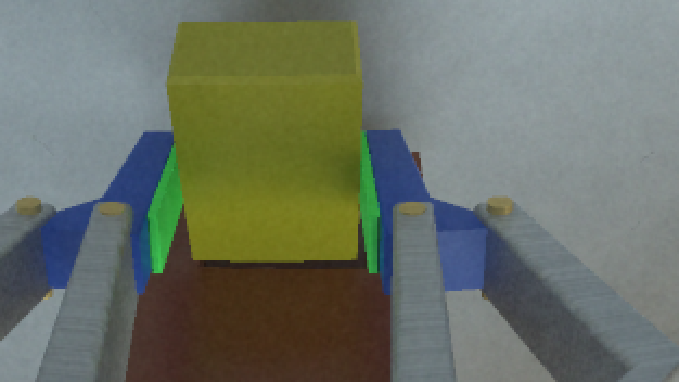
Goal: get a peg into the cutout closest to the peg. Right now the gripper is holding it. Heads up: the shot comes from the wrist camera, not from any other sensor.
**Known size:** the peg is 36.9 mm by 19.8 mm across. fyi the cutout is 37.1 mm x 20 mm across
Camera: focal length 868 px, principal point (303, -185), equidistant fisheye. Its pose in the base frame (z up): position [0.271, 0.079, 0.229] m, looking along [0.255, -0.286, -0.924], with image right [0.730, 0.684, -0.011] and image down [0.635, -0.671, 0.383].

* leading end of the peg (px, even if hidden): (275, 232)
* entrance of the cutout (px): (286, 233)
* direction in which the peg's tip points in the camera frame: [0.02, 0.92, 0.38]
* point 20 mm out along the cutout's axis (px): (283, 176)
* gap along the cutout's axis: 1.2 mm
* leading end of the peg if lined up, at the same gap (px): (285, 230)
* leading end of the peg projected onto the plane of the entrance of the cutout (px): (275, 235)
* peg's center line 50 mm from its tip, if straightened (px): (266, 71)
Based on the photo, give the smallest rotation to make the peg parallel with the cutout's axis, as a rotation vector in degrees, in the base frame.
[0, 0, 0]
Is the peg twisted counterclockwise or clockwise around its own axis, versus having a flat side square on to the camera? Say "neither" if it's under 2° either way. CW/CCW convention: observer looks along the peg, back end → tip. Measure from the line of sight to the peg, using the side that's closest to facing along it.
clockwise
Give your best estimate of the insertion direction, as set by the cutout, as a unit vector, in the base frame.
[0.70, -0.72, 0.00]
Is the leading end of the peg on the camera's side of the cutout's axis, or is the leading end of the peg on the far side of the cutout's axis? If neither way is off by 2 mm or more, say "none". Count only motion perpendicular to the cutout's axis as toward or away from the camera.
none
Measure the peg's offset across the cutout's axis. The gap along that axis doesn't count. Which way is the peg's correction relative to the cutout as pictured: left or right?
Right
